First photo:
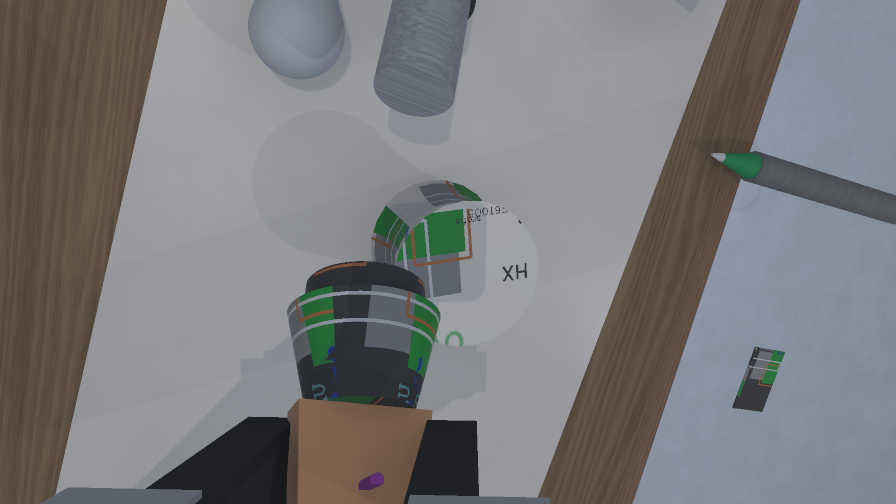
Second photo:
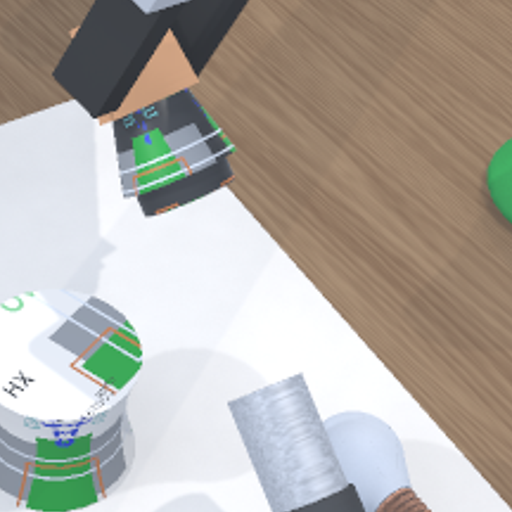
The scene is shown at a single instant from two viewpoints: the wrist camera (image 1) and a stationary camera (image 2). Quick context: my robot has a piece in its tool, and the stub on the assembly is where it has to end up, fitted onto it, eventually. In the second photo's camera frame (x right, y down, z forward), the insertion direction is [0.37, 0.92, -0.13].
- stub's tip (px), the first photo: [413, 92]
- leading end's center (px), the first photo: [366, 288]
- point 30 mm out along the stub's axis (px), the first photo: [397, 175]
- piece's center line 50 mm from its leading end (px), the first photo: [357, 483]
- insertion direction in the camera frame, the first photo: [0.14, -0.92, 0.37]
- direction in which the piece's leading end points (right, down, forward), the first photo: [-0.03, -0.87, 0.49]
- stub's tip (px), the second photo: [264, 387]
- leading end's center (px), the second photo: [190, 197]
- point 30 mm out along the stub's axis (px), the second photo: [228, 301]
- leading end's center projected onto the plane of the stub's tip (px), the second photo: [268, 386]
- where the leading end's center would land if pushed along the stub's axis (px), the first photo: [407, 91]
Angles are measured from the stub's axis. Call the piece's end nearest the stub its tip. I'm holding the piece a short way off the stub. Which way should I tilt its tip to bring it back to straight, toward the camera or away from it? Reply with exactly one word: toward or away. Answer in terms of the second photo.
toward
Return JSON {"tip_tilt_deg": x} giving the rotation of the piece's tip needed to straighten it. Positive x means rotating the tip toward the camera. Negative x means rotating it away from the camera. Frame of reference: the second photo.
{"tip_tilt_deg": 12}
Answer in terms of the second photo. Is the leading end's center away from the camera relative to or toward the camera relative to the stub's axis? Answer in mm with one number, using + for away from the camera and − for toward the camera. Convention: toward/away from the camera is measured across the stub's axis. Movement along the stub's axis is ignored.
1.4
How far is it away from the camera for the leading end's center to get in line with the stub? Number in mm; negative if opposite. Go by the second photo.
-1.4
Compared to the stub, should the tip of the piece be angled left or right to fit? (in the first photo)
Right.
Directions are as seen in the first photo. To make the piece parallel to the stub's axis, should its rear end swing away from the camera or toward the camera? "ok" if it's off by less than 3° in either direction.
away
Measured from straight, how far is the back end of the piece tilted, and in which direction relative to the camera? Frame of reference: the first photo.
9°, toward the camera
